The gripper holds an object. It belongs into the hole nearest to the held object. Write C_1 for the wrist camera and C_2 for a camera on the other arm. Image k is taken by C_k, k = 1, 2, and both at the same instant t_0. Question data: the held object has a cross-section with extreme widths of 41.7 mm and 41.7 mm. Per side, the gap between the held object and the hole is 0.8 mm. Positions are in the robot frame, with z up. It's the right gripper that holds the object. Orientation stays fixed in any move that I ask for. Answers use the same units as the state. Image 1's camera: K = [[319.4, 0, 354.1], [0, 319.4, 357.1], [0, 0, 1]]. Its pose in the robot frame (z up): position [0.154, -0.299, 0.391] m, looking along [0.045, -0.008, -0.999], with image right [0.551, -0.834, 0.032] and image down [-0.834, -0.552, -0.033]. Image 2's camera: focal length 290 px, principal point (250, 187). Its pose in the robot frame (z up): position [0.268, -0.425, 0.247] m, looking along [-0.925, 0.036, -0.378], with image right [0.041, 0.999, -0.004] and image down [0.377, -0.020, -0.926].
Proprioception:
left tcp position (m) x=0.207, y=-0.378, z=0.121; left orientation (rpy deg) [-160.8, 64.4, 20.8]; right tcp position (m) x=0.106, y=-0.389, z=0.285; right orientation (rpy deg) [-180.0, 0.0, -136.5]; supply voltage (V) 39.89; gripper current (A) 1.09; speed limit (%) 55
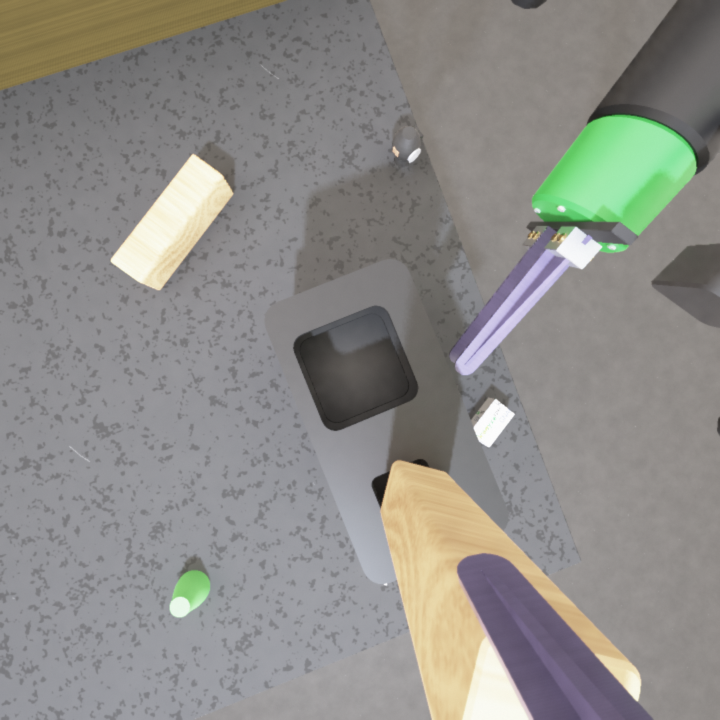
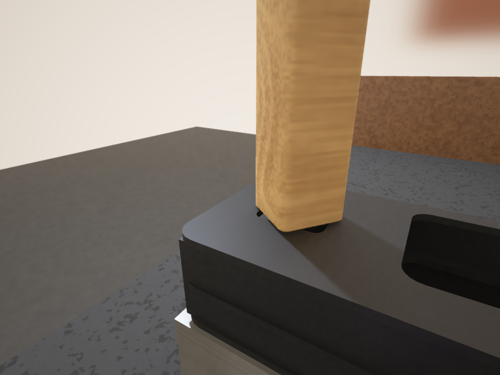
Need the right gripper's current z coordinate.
0.285
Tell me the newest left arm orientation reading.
[-160.8, 64.4, 20.8]
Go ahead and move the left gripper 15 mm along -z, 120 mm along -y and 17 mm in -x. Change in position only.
x=-0.017, y=-0.120, z=-0.015
